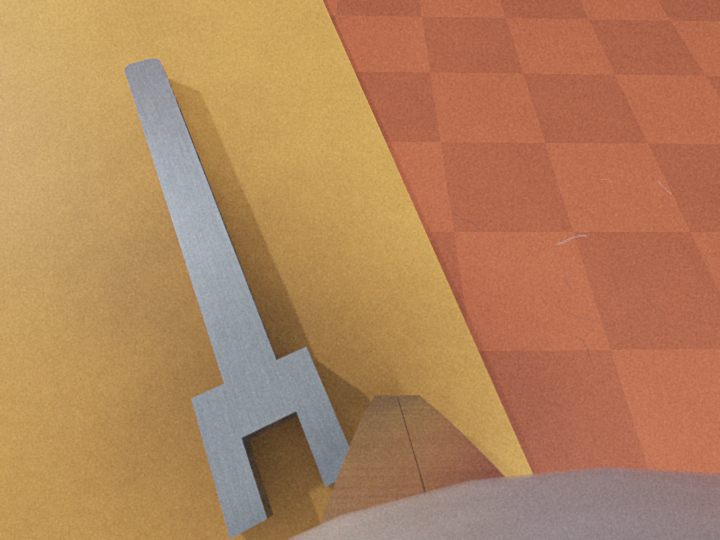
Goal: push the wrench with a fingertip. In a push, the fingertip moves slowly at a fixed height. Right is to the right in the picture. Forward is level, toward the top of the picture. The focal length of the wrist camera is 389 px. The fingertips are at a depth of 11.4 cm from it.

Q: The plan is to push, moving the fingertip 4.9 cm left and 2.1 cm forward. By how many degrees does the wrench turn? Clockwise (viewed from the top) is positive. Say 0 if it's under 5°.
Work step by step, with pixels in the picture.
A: The push goes from (396, 406) to (237, 335).
In the picture, it goes mostly left.
The center of mass is at (208, 246).
The push's line passes below the center of mass.
Pushing left, below the center of mass, turns it clockwise.
Answer: 12
